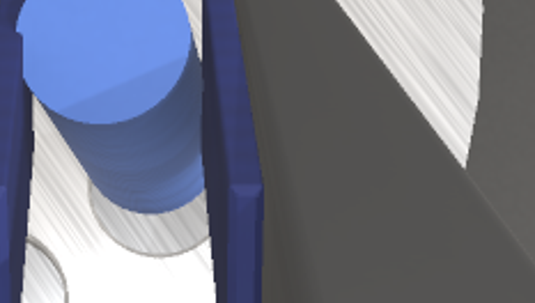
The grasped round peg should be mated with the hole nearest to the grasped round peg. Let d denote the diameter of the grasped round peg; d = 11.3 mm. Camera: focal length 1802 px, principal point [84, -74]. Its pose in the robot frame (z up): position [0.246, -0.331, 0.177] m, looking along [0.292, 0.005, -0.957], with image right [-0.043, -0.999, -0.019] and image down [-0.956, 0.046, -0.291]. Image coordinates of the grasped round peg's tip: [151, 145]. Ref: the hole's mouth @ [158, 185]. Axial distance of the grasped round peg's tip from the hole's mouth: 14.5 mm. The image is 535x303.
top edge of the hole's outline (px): [158, 118]
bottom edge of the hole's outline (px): [159, 253]
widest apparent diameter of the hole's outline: 136 px
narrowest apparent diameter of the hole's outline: 134 px
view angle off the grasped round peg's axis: 13°
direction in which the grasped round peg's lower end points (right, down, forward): [0.13, 0.32, 0.94]
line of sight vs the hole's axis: 9°
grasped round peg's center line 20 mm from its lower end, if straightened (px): [156, 96]

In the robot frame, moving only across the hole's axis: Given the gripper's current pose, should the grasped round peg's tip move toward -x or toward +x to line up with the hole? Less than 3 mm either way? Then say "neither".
neither

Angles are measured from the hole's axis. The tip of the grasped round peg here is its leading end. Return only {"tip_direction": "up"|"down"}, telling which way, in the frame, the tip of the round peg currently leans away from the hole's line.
{"tip_direction": "down"}

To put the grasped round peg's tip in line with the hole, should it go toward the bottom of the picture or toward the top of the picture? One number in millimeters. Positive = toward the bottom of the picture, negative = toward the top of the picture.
1

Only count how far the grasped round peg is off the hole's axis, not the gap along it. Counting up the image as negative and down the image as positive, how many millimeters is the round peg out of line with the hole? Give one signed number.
-1 mm

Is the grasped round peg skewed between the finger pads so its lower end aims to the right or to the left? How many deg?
6° right

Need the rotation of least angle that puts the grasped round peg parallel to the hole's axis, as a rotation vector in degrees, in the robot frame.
[6, -2, 0]

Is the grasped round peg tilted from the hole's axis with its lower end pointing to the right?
yes

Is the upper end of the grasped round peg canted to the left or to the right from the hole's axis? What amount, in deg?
6° left

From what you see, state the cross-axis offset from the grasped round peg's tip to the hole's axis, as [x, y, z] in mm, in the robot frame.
[-1.0, -0.9, 0.0]

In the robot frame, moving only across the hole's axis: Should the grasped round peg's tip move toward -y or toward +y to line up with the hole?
-y
